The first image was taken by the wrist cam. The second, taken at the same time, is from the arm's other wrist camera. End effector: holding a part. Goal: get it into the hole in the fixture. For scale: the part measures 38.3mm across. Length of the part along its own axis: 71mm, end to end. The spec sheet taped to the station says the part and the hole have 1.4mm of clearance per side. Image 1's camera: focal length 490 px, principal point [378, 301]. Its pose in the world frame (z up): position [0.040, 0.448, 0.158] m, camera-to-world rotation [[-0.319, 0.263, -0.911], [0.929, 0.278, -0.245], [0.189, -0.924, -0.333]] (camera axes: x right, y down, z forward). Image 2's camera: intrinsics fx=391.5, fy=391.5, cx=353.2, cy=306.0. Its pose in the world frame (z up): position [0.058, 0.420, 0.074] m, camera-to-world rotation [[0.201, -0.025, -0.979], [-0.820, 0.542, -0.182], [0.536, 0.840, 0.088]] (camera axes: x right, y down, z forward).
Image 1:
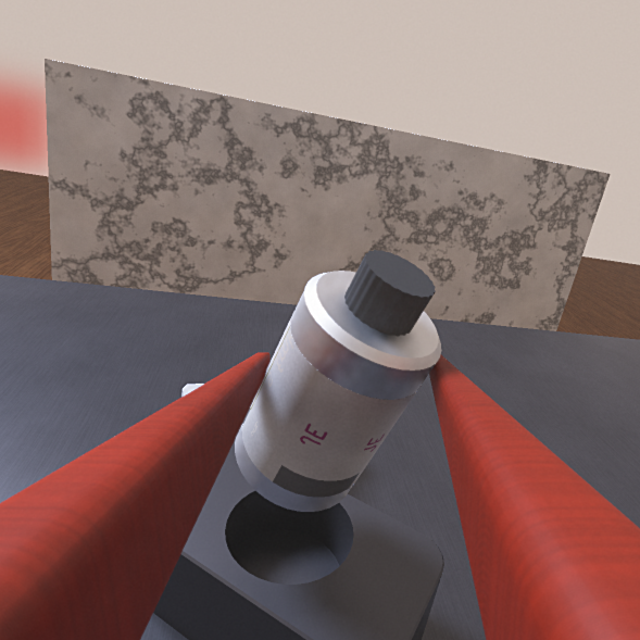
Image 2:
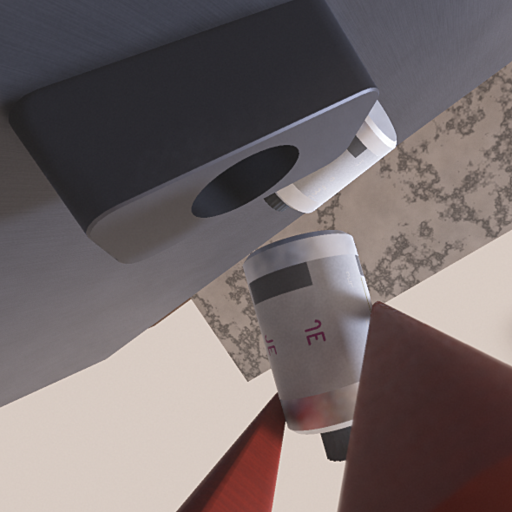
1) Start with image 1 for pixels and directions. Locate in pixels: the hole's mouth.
[291, 527]
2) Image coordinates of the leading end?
[294, 458]
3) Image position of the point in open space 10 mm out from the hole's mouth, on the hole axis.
[295, 503]
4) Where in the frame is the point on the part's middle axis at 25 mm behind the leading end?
[326, 402]
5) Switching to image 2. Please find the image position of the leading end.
[297, 247]
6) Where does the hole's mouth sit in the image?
[247, 183]
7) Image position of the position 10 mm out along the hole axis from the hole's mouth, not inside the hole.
[263, 209]
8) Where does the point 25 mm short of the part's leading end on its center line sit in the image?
[317, 318]
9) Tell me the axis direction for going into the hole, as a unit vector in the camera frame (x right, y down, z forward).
[-0.54, -0.84, -0.09]
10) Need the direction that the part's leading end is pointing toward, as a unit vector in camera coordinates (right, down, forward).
[-0.28, -0.96, 0.03]
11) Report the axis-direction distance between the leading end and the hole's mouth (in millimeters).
26.7
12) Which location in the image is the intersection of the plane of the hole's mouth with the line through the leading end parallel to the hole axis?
[253, 179]
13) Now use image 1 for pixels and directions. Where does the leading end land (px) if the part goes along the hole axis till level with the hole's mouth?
[283, 525]
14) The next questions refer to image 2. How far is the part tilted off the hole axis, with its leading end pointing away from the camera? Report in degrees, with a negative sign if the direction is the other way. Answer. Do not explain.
+6
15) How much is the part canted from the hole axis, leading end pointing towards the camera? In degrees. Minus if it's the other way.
-6
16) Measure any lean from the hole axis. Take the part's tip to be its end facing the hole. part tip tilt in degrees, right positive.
17
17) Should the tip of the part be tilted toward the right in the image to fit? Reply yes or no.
no
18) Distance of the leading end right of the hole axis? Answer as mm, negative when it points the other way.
+2.5
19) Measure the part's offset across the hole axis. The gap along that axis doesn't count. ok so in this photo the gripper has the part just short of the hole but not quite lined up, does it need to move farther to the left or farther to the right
farther to the left
